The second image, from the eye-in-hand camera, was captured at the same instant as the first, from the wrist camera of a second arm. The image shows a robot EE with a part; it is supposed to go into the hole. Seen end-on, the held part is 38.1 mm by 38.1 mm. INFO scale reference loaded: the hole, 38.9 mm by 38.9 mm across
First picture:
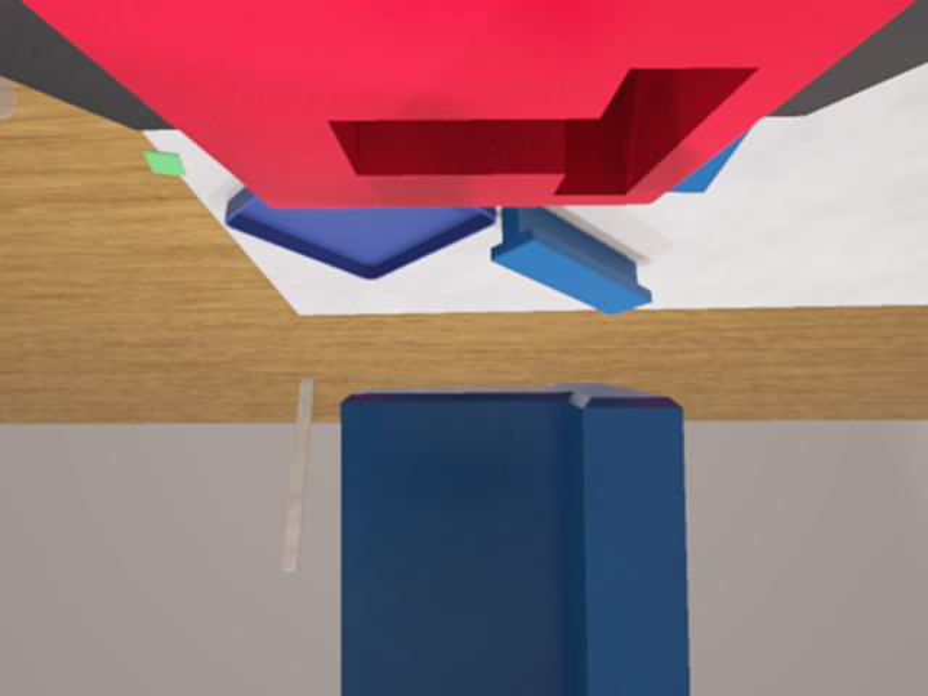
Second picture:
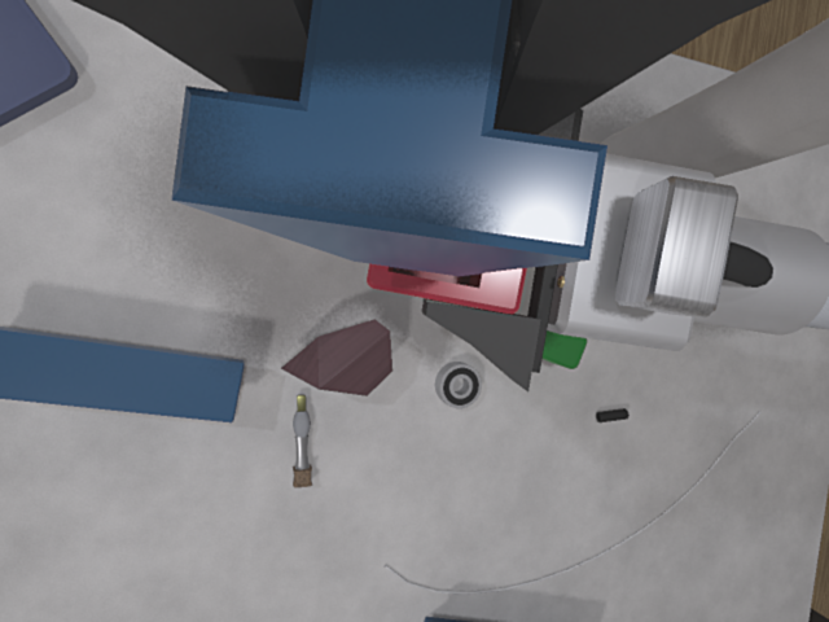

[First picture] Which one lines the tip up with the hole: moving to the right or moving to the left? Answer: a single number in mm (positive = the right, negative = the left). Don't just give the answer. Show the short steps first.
Tip at [493, 389], hole at [509, 150]
Gap along the axis ≈ 28.6 mm
Pushed straight in, it lands at [490, 182]
Its miss has a component of 18.6 px to the left
Scale that way ≈ 7.83 px/mm
Offset = 18.6 / 7.83 = 2.4 mm
=> 2.4
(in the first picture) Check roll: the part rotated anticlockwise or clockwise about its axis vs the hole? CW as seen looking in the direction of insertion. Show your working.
Across its tip, its midline runs from [362, 390] to [625, 388]
Matched to the hole, that would run from [361, 390] to [624, 387]
So it's rolled about 2° anticlockwise
=> Anticlockwise
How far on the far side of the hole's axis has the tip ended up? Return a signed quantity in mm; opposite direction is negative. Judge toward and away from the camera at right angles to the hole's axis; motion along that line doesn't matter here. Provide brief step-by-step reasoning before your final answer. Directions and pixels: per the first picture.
Tip at [493, 389], hole at [509, 150]
Gap along the axis ≈ 28.6 mm
Pushed straight in, it lands at [490, 182]
Its miss has a component of 31.1 px further from the camera
Scale that way ≈ 2.53 px/mm
Offset = 31.1 / 2.53 = 12.3 mm
=> 12.3
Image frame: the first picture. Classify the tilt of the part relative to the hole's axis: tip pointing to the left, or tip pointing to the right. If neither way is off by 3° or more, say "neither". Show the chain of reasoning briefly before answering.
Tip at [493, 389]
30 mm back along its center line: [495, 612]
If it were straight, that would be at [495, 612]
The difference has a component of 0.0 px to the left
At about 7.44 px/mm, that's 0.0 / 7.44 = 0.0 mm
Its rear end leans asin(0.0 / 30) = 0° that way
=> neither
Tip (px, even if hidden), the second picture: [413, 216]
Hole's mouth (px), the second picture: [442, 233]
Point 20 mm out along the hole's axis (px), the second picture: [445, 228]
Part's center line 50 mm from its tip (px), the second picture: [412, 192]
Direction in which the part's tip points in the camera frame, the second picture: [0.01, -0.03, 1.00]
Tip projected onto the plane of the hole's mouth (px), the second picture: [413, 225]
